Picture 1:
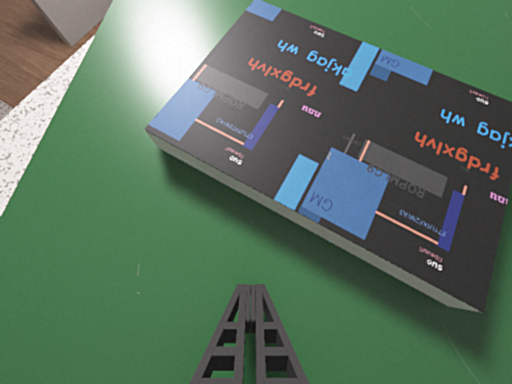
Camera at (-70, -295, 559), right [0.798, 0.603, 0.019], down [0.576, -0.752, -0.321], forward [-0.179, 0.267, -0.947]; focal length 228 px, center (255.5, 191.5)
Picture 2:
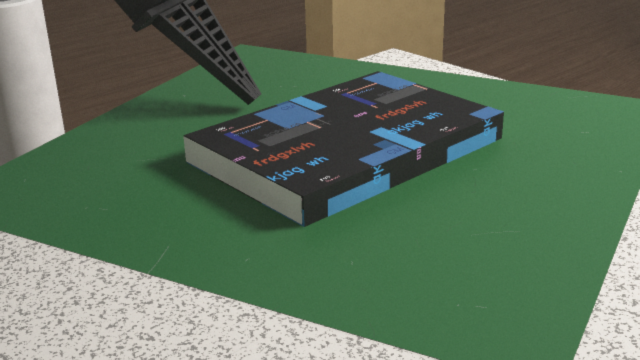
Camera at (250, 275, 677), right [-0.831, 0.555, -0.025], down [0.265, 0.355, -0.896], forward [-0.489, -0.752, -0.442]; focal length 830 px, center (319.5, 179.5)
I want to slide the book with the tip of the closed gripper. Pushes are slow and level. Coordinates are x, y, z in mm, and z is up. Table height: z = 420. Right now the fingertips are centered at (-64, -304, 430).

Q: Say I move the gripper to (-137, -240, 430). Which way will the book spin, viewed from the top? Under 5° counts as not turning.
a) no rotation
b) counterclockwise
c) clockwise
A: c
